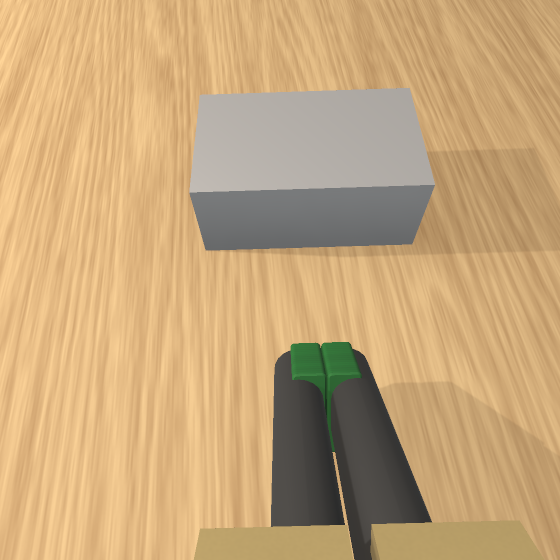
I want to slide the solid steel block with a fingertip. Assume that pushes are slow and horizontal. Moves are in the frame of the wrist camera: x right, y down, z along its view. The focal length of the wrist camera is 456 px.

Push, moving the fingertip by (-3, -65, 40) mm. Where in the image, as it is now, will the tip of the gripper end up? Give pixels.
(304, 198)

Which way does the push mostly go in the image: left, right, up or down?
up

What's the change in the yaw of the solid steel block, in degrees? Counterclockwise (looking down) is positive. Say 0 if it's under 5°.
0

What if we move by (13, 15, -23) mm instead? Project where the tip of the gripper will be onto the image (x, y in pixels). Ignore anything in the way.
(375, 451)
